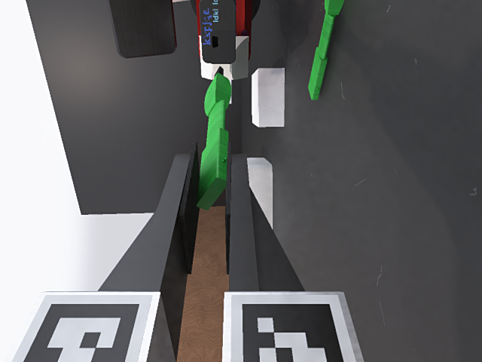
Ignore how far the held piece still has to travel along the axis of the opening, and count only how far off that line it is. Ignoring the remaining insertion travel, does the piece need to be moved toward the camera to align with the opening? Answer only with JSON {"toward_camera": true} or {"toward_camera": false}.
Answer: {"toward_camera": true}
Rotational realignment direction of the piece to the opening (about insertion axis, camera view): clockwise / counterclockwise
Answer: counterclockwise
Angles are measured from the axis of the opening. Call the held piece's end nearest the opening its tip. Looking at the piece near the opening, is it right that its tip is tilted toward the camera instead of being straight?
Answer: Yes
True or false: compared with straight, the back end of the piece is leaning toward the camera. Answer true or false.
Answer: false
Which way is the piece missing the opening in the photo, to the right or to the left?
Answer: It's missing it to the right.
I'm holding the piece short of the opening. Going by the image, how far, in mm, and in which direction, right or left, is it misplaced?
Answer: 3.9 mm, right
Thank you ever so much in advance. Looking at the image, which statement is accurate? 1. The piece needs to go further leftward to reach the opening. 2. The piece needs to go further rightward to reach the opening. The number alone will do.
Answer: 1
